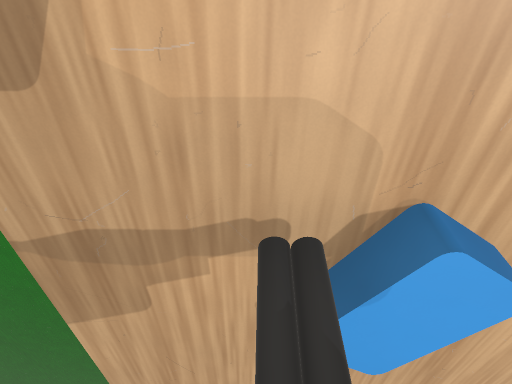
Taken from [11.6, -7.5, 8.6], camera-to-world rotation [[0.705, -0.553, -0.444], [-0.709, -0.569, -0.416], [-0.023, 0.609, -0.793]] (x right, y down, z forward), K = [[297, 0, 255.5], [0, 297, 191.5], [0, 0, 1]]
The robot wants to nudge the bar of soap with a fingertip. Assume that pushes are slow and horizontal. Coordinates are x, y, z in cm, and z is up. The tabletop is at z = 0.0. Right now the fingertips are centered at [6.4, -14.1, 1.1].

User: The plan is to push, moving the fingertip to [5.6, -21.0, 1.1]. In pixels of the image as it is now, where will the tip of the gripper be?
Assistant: [371, 326]

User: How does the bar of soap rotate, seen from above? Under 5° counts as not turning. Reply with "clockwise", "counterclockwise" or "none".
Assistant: counterclockwise
